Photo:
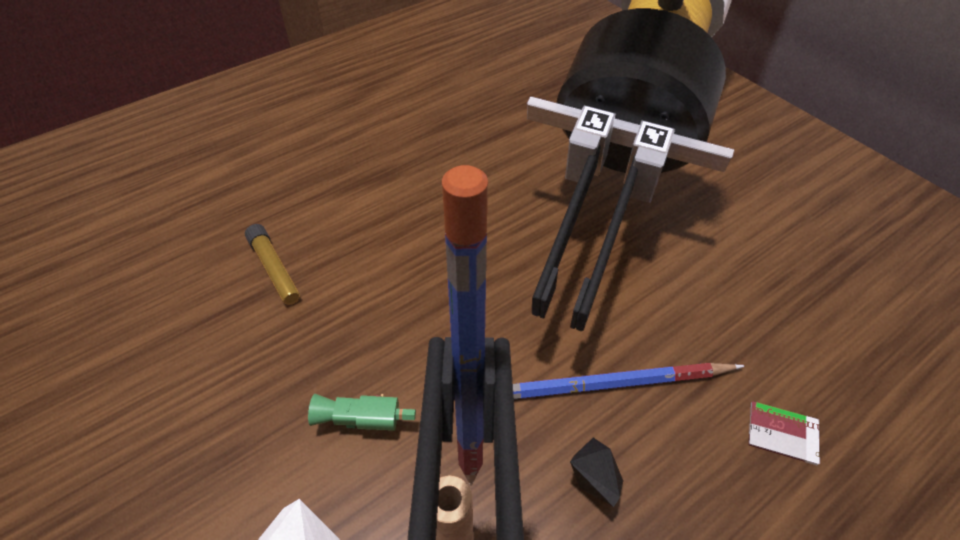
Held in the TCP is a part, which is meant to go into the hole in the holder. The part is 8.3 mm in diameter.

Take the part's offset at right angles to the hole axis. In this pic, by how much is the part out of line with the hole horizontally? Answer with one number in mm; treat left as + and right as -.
-9 mm

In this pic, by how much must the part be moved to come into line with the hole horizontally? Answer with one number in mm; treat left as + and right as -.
+9 mm
